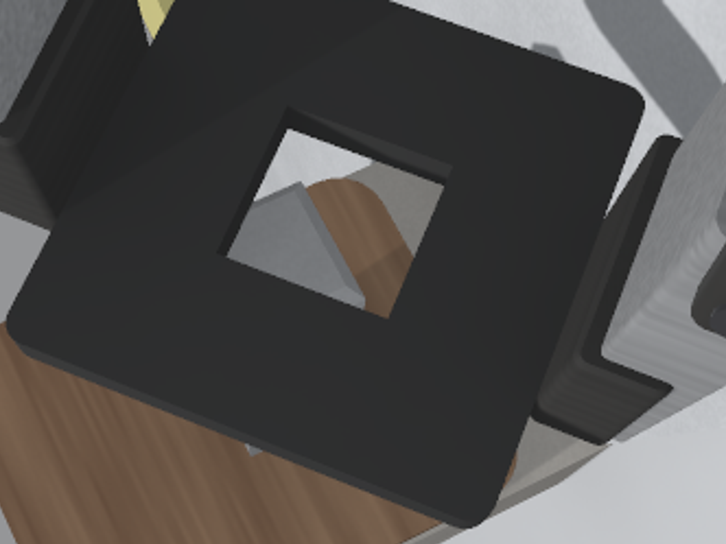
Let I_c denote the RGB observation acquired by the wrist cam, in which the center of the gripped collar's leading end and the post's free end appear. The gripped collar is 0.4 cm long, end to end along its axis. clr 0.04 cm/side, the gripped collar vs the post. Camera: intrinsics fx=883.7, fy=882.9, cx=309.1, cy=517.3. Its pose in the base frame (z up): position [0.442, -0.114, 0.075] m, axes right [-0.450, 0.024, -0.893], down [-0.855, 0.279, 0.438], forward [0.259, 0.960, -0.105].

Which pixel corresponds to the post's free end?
(268, 261)
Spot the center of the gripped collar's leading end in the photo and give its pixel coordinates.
(334, 228)
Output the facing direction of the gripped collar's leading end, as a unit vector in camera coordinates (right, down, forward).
[-0.01, 0.22, 0.97]
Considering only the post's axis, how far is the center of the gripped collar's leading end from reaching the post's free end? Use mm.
14 mm
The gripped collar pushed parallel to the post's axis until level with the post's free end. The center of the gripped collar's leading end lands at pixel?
(329, 283)
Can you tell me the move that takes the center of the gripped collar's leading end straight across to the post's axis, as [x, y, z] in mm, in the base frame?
[6.2, -0.7, 5.6]
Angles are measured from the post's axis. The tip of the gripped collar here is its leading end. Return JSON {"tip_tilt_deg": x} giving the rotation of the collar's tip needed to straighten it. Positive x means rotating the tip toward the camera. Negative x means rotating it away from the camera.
{"tip_tilt_deg": -2}
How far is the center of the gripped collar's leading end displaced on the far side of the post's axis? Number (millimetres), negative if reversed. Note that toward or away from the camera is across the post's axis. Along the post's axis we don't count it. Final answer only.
-3
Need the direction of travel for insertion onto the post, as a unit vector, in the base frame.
[0.10, 0.99, 0.00]
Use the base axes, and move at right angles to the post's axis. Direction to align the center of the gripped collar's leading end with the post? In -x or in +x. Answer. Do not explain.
+x
